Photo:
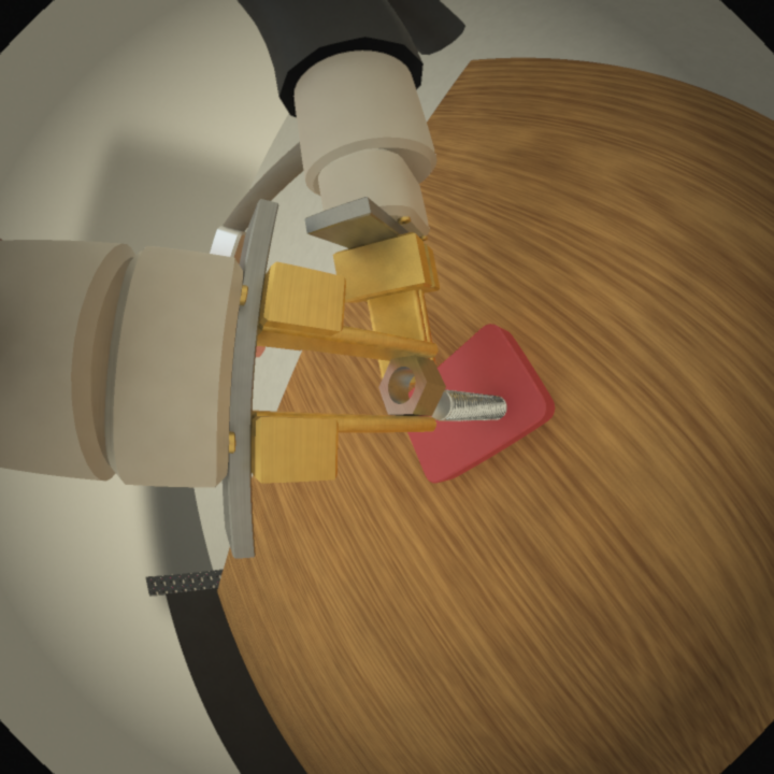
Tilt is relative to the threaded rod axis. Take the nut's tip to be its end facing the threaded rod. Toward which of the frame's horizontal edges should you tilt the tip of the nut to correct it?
Toward the top edge

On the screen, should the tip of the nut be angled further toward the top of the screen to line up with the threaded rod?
Yes

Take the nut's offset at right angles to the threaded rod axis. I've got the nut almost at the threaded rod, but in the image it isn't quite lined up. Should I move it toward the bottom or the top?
bottom

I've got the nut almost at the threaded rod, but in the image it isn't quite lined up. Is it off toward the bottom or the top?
top

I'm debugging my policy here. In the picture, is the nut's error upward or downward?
Upward

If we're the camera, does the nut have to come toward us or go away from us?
toward us
